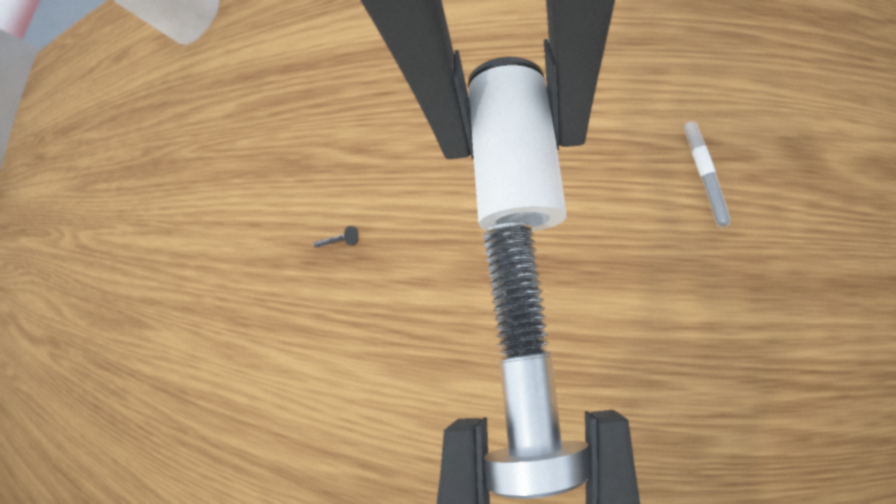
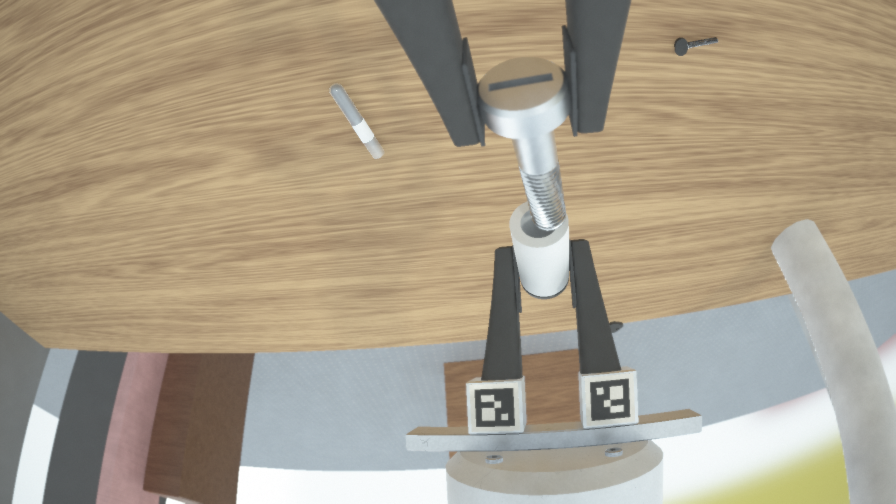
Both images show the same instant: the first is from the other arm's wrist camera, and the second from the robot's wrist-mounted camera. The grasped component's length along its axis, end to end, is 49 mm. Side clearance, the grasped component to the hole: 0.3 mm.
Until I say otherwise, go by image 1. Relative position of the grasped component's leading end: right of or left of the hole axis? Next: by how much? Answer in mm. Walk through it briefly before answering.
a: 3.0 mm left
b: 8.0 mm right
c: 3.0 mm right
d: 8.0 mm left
Leading end at (507, 229), hole at (522, 220)
Gap along the axis ≈ 1.3 mm
Pushed straight in, it lands at (507, 223)
Its miss has a component of 15.6 px left
Scale that way ≈ 5.16 px/mm
Offset = 15.6 / 5.16 = 3.0 mm
Final answer: a
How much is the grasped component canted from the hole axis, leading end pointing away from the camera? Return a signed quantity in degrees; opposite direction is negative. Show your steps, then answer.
If it were straight, the grasped component would be seen about 74° from end-on
It's seen about 72° from end-on
Its rear end leans 74 - 72 = 2° closer to the camera, so its leading end points farther from the camera
Final answer: 2
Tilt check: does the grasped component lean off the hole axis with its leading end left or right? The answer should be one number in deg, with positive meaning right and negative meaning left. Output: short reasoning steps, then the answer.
Leading end at (507, 229)
30 mm back along its center line: (528, 387)
If it were straight, that would be at (519, 387)
The difference has a component of 9.5 px right
At about 5.49 px/mm, that's 9.5 / 5.49 = 1.7 mm
Its rear end leans asin(1.7 / 30) = 3° that way, so its leading end points left
Final answer: -3
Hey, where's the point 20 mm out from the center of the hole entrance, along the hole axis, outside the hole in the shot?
(531, 325)
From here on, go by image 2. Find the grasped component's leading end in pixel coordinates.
(549, 216)
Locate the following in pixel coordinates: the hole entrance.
(538, 222)
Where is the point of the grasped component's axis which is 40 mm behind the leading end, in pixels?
(527, 112)
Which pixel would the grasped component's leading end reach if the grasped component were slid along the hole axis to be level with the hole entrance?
(549, 219)
